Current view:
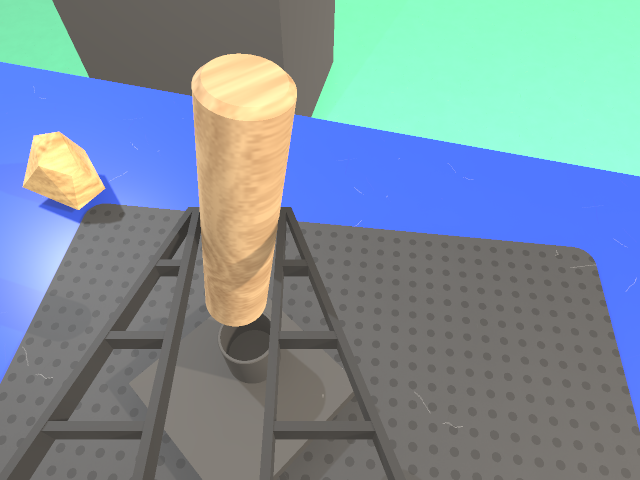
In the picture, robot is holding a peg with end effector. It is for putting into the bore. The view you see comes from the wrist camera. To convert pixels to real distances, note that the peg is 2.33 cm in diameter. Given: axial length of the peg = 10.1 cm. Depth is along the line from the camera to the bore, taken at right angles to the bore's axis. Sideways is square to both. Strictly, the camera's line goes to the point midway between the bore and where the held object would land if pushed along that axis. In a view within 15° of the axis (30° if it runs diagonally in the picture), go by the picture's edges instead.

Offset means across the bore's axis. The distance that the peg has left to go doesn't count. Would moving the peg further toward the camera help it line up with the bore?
No
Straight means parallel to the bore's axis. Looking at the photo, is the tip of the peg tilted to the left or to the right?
To the left.
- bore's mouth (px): [247, 334]
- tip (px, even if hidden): [236, 301]
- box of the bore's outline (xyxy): [220, 310, 273, 360]
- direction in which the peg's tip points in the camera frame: [-0.16, 0.60, 0.78]
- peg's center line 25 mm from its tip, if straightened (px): [225, 269]
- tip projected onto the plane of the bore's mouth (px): [248, 338]
